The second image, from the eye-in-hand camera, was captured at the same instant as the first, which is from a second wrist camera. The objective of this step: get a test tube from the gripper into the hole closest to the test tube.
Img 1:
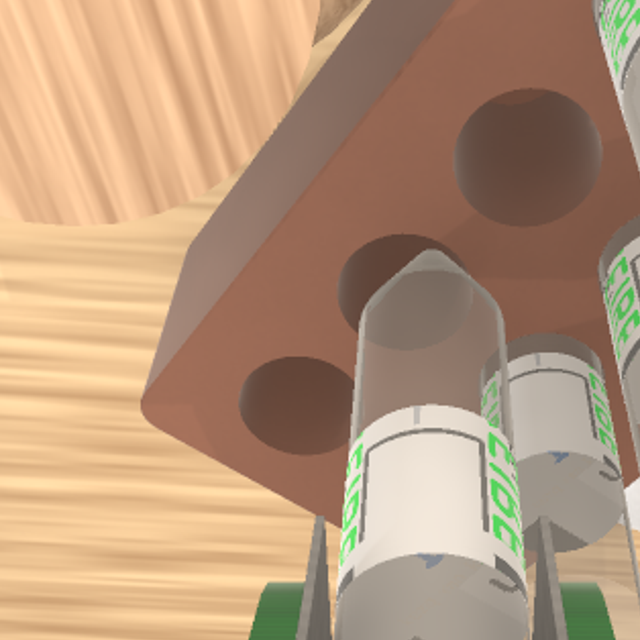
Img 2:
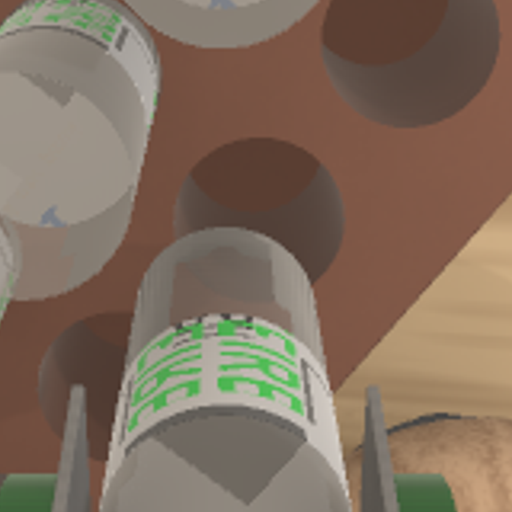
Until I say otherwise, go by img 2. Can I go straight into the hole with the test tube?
No. Move the test tube 3.1 mm right and 3.8 mm closer to the camera. Then guide it straight in.
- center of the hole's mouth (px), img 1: [405, 294]
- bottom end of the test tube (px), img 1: [432, 264]
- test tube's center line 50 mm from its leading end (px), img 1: [432, 609]
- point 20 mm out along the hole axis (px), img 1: [401, 405]
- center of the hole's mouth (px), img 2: [259, 221]
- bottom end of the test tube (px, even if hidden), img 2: [225, 265]
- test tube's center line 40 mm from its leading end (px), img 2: [225, 451]
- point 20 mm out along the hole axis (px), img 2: [264, 293]
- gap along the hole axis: 0.1 mm
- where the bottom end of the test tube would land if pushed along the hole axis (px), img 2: [225, 264]
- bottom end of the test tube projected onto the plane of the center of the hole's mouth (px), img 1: [432, 263]
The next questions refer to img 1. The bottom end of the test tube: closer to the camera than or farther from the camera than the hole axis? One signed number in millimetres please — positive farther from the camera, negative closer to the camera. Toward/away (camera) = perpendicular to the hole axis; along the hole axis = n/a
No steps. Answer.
-4.0
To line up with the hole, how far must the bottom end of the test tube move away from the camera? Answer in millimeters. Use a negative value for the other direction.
4.0
